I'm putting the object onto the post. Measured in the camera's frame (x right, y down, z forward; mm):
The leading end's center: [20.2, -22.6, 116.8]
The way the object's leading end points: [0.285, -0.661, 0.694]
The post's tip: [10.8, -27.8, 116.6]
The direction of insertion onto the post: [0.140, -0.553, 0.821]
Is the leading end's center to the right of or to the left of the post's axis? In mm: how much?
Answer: 9.7 mm right
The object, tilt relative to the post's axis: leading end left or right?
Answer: right
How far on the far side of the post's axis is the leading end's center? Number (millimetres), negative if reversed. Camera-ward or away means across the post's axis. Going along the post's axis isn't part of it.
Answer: 4.4
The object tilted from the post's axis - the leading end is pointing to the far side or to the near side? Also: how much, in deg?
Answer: 9° to the near side
